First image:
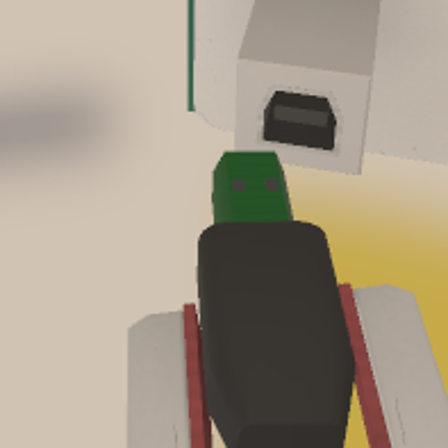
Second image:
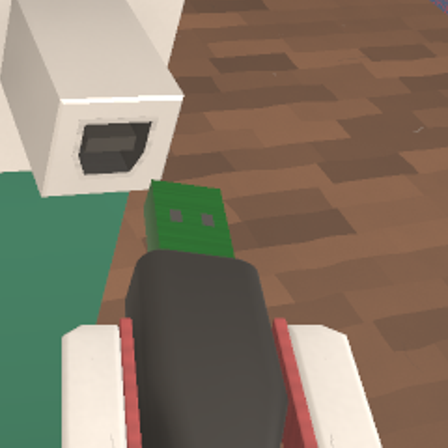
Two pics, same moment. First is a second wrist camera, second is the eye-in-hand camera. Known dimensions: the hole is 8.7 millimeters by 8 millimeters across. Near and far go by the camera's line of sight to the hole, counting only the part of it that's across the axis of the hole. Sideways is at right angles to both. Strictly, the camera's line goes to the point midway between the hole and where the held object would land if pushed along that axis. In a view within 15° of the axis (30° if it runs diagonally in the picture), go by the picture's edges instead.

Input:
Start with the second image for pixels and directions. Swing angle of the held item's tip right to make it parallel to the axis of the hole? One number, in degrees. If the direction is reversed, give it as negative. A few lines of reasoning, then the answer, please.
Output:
Tip at (178, 206)
20 mm back along its center line: (199, 348)
If it were straight, that would be at (251, 348)
The difference has a component of 46.6 px left
At about 10.24 px/mm, that's 46.6 / 10.24 = 4.6 mm
Its tail end leans asin(4.6 / 20) = 13° that way, so its tip points right
=> -13
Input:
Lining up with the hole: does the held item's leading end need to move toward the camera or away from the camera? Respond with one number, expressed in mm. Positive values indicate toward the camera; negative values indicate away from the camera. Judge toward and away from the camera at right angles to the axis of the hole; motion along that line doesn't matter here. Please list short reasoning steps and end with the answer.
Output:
The second image: tip at (178, 206), hole at (112, 148)
The first image: tip at (247, 174), hole at (299, 120)
Let g be the gap along the axis, d the offset away from the second image's camera, and s the offset to the right in the second image
s ≈ 3.9 mm
In the second image it looks 9.2 mm out along the axis: 0.71 g + 0.71 d - 0.02 s = 9.2
In the first image it looks 7.2 mm out along the axis: 0.63 g - 0.63 d + 0.46 s = 7.2
Solving: g = 10.8 mm, d = 2.2 mm
=> +2.2
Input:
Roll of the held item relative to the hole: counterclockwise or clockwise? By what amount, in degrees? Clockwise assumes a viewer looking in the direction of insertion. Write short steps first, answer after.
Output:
Across its tip, its midline runs from (144, 201) to (211, 211)
Matched to the hole, that would run from (144, 202) to (212, 210)
So it's rolled about 1° clockwise
=> Clockwise, 1°
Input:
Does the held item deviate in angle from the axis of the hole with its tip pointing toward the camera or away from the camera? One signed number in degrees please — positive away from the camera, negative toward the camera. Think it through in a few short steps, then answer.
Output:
If it were straight, the held item would be seen about 50° from end-on
It's seen about 43° from end-on
Its tail end leans 50 - 43 = 7° toward the camera, so its tip points away from the camera
=> +7
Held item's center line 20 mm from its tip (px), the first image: (269, 318)
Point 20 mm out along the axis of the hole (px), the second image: (170, 270)
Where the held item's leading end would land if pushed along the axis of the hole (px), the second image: (146, 145)
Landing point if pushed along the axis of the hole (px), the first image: (262, 115)
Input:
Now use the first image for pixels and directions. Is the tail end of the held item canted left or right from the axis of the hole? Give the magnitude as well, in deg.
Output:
Right, 15°
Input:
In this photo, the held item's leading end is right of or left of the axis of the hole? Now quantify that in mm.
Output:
Left, 4.5 mm
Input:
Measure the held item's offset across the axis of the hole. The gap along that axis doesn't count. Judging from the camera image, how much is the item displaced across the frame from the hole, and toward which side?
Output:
4.5 mm toward the left
